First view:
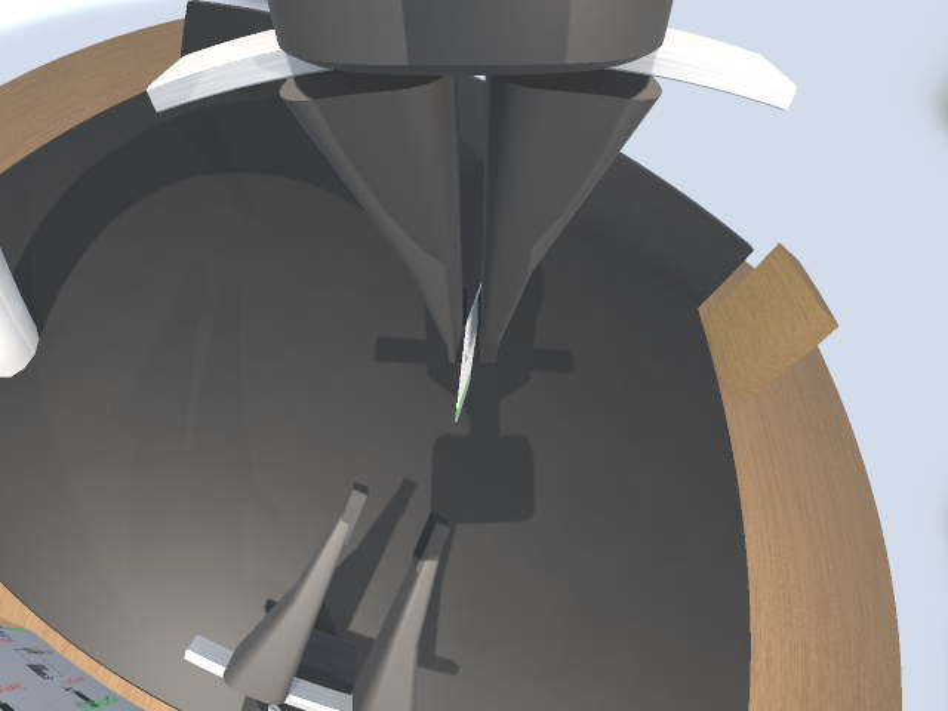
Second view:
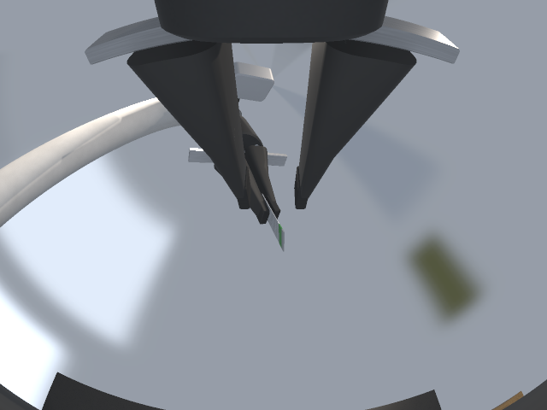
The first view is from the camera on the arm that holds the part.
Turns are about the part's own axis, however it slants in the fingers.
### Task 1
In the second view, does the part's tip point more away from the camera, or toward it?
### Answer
Toward

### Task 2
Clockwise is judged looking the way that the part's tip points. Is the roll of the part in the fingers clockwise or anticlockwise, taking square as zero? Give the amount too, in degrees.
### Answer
14° clockwise

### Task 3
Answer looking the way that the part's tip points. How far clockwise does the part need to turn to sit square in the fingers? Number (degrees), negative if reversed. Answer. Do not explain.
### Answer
-14

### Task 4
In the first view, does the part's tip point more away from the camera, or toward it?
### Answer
Away

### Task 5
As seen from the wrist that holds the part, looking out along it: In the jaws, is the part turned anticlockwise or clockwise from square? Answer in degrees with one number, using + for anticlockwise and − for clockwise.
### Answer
-14
